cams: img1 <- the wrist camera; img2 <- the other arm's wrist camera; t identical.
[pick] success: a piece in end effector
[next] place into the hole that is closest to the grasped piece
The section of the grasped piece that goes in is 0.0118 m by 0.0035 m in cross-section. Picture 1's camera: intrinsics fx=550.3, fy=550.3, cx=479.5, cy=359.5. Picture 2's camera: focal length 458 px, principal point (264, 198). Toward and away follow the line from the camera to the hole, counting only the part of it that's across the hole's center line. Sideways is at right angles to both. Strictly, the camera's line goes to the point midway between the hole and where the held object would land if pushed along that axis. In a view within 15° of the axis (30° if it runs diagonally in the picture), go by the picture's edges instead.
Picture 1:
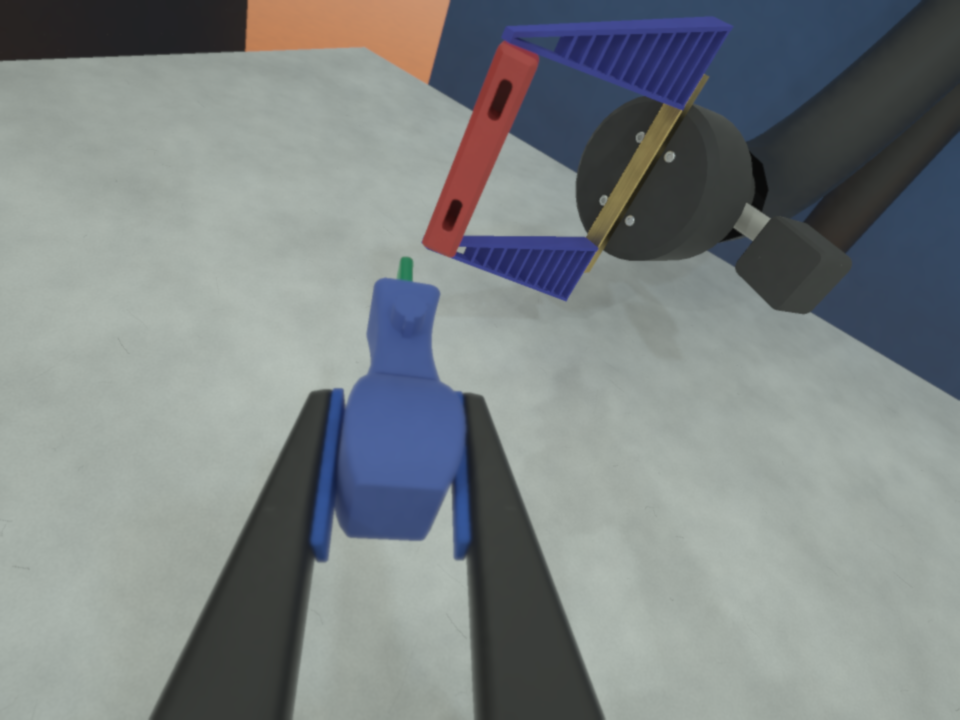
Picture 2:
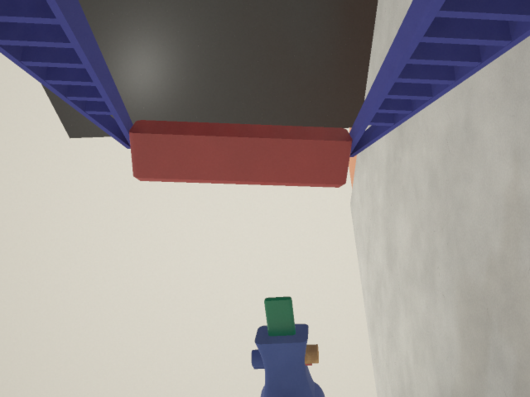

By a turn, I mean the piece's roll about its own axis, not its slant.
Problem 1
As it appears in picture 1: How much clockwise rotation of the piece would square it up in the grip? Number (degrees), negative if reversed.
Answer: -8
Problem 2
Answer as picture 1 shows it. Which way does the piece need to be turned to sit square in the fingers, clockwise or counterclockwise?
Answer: Counterclockwise
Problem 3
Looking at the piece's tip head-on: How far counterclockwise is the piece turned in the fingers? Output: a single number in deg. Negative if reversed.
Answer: 8
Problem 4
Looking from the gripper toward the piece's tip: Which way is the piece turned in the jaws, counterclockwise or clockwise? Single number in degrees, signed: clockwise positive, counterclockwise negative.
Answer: 8
